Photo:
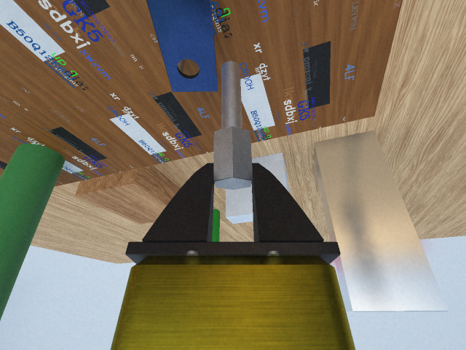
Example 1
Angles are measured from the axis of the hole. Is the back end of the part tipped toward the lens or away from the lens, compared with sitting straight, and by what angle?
Away from the lens, 10.8°
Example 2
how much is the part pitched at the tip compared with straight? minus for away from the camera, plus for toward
+10.8°
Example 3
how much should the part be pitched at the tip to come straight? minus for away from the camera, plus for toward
-10.8°
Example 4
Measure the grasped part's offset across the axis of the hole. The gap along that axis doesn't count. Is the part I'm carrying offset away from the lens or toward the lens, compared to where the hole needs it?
It's offset toward the lens.
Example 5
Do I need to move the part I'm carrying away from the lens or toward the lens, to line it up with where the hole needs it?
I need to move it away from the lens.
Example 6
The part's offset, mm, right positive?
31.2 mm
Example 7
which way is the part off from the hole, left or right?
right
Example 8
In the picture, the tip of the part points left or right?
left
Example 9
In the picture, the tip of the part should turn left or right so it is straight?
right
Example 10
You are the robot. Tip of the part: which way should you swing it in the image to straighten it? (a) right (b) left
a
